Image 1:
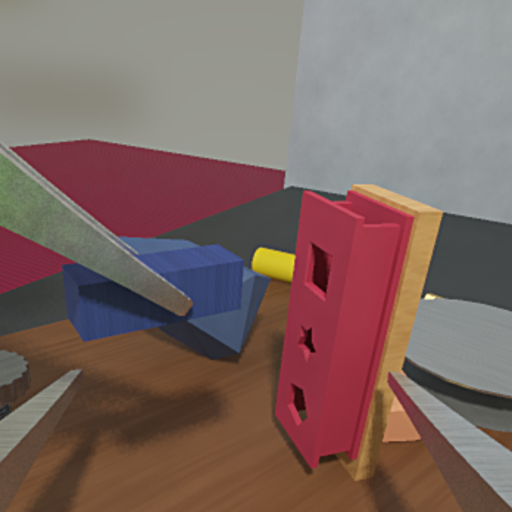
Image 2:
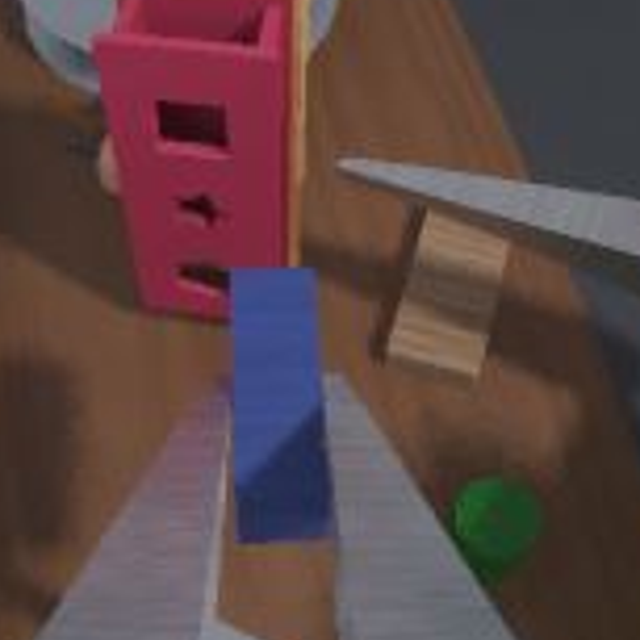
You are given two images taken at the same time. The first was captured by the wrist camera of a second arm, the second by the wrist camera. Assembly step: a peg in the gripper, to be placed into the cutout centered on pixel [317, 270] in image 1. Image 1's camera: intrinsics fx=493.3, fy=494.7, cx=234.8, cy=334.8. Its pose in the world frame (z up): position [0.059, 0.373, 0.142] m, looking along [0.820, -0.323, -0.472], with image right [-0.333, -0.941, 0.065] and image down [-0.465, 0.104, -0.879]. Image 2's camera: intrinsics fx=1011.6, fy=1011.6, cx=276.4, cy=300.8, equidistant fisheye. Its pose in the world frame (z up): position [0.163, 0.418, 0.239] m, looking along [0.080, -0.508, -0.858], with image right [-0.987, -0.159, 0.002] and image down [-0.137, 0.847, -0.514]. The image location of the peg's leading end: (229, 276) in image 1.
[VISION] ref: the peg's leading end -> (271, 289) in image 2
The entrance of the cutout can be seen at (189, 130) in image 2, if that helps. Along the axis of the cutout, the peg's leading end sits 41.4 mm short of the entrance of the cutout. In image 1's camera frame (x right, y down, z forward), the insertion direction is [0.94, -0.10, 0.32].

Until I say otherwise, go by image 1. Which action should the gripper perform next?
Tilt the peg's rear end 5° up in the image and 11° away from the camera, pivoting on its tip. Move the peg 25.9 mm away from the camera. Then slide it straight in.
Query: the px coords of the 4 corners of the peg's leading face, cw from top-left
(217, 244), (244, 260), (240, 309), (215, 290)
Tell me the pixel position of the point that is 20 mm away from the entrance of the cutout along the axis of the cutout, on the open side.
(264, 274)
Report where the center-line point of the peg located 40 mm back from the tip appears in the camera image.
(83, 301)
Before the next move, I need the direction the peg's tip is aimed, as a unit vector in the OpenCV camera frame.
[0.85, -0.20, 0.48]
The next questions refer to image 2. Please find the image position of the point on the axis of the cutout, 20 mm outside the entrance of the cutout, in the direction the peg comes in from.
(168, 207)
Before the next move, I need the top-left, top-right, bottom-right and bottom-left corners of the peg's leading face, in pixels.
(229, 269), (313, 266), (310, 308), (232, 311)
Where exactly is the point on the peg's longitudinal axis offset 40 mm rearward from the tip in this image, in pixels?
(282, 513)
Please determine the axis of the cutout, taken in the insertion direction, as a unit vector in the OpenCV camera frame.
[0.16, -0.85, 0.51]
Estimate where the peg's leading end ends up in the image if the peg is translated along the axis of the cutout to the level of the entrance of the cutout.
(306, 110)
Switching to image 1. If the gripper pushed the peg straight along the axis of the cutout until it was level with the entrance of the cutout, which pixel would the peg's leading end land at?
(358, 267)
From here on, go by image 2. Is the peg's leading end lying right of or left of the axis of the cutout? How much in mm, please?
Right, 21.7 mm
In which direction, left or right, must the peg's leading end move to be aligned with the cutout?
Left
